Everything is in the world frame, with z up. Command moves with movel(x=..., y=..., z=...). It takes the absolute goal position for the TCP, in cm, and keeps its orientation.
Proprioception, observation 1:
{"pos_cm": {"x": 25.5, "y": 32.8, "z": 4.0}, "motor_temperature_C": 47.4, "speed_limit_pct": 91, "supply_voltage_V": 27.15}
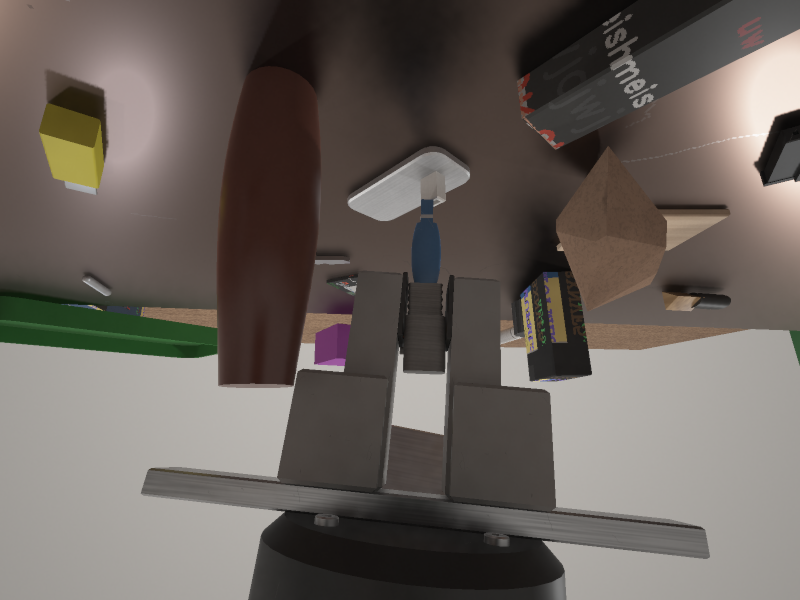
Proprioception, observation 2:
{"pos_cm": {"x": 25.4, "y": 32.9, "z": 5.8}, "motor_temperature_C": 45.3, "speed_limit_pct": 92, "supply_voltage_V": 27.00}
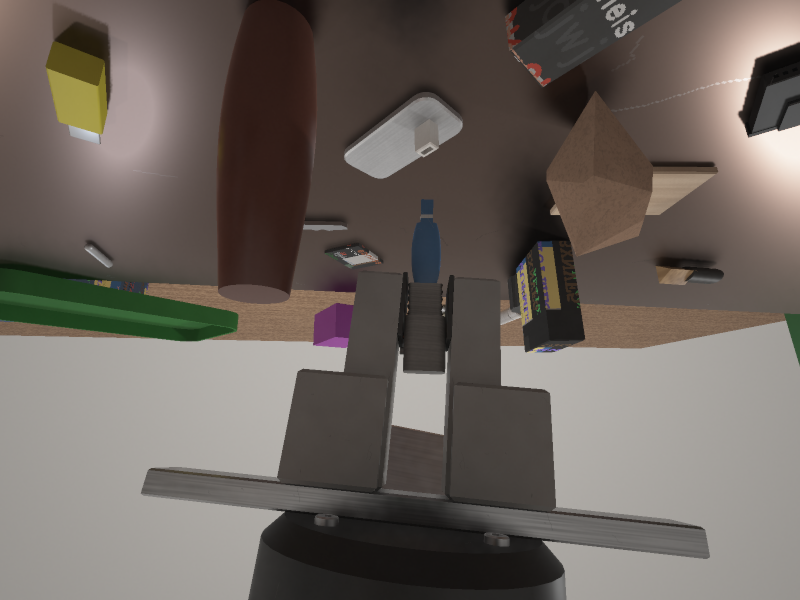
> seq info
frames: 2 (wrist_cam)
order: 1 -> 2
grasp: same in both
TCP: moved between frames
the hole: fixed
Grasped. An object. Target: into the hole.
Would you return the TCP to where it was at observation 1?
movel(x=25.5, y=32.8, z=4.0)
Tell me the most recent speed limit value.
92%
